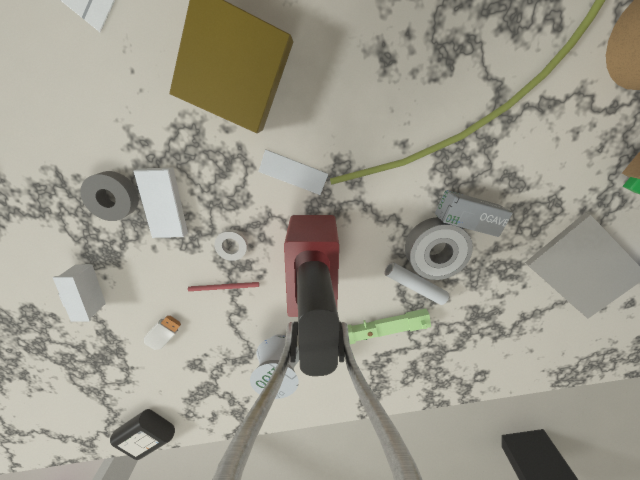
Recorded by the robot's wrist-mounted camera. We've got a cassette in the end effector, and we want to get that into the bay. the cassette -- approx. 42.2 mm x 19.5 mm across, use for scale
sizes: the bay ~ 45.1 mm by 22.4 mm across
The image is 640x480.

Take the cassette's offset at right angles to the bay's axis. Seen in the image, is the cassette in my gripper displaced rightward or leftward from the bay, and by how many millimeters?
Rightward, 1.0 mm
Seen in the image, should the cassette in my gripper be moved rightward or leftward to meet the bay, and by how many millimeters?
Leftward, 1.0 mm
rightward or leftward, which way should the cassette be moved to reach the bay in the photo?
leftward
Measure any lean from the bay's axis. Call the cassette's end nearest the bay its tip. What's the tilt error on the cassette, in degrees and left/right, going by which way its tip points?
4° left
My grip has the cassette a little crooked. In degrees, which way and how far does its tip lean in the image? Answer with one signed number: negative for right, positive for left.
4°
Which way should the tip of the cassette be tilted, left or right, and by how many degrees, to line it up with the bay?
Right, 4 degrees
